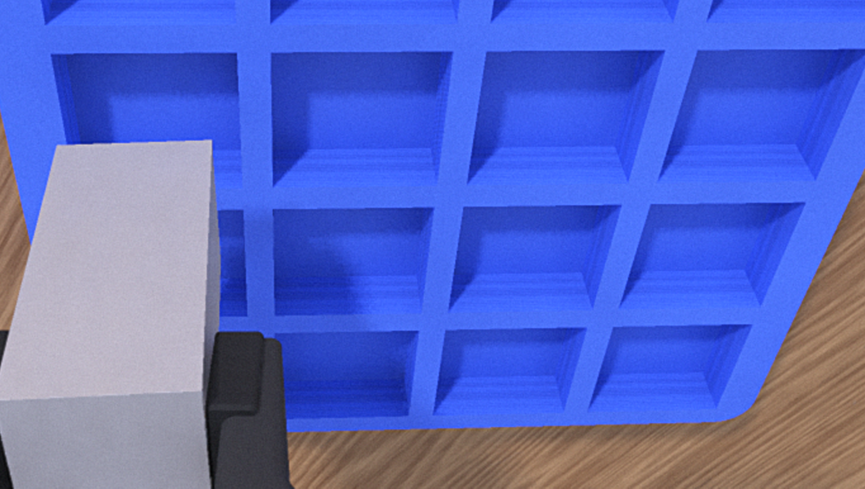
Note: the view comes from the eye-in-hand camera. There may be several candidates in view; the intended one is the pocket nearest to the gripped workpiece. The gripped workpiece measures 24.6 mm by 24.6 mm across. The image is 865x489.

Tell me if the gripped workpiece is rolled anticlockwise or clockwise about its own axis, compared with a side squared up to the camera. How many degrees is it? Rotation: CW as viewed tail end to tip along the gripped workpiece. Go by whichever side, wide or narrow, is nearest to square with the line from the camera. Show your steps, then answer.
Across its tip, its midline runs from [67, 207] to [216, 202]
Square to the camera, that would run from [66, 195] to [216, 213]
So it's rolled about 11° anticlockwise
Answer: 11° anticlockwise

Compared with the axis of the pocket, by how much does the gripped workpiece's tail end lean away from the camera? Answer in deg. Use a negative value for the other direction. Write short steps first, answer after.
Tip at [142, 204]
50 mm back along its center line: [113, 431]
If it were straight, that would be at [111, 463]
The difference has a component of 29.7 px nearer to the camera
At about 4.39 px/mm, that's 29.7 / 4.39 = 6.8 mm
Its tail end leans asin(6.8 / 50) = 8° that way, so its tip points further from the camera
Answer: -8

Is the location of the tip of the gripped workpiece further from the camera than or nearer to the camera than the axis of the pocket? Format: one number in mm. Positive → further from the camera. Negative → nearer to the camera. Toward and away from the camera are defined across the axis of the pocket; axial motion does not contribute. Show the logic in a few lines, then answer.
Tip at [142, 204], pocket at [152, 124]
Gap along the axis ≈ 23.5 mm
Pushed straight in, it lands at [152, 115]
Its miss has a component of 8.8 px nearer to the camera
Scale that way ≈ 4.22 px/mm
Offset = 8.8 / 4.22 = 2.1 mm
Answer: -2.1
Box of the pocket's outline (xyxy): [50, 52, 242, 190]
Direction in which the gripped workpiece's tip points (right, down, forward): [-0.07, -0.57, 0.82]
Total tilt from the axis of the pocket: 8°
